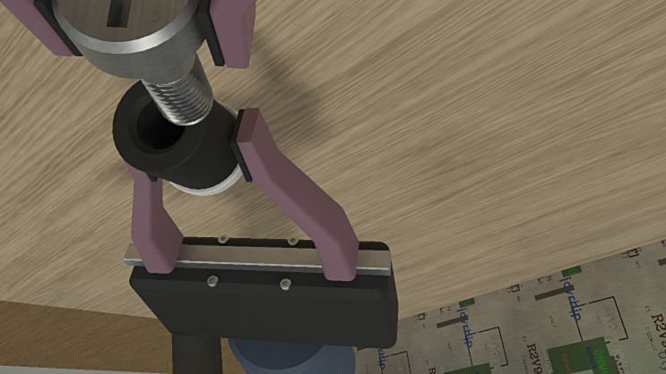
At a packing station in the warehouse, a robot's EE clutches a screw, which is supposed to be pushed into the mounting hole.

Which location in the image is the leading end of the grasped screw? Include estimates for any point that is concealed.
x=186, y=101
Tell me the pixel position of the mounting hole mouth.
x=158, y=121
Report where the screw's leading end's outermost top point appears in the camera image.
x=188, y=78
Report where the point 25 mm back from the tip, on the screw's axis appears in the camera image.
x=166, y=61
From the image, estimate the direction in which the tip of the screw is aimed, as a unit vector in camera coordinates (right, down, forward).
[0.03, 0.32, 0.95]
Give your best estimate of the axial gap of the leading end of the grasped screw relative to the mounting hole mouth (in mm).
11.7 mm
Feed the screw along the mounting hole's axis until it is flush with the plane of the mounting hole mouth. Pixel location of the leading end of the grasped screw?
x=202, y=112
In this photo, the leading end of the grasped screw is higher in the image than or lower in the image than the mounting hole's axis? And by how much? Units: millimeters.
Higher, 1.9 mm
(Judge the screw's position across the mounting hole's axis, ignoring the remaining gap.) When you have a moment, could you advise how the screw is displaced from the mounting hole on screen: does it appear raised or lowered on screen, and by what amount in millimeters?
Raised, 1.9 mm
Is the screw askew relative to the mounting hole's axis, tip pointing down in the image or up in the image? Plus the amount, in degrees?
Down, 5.9 deg
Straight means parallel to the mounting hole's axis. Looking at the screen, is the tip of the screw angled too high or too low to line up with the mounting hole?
Too low
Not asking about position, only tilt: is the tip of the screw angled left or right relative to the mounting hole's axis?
Left
